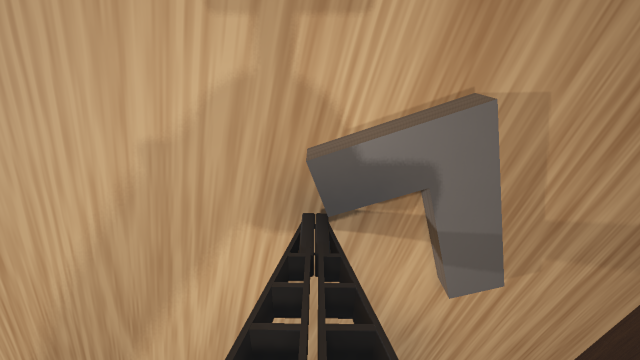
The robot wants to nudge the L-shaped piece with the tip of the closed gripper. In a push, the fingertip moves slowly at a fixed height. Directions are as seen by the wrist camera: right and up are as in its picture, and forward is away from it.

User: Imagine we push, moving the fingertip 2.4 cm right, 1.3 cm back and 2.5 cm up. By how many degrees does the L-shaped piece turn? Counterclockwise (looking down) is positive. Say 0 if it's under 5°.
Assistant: -21

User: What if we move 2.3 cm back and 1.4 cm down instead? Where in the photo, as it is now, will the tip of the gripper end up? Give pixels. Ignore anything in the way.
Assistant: (313, 266)

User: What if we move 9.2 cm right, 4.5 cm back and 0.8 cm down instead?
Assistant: (601, 270)

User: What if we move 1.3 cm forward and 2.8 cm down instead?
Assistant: (316, 270)
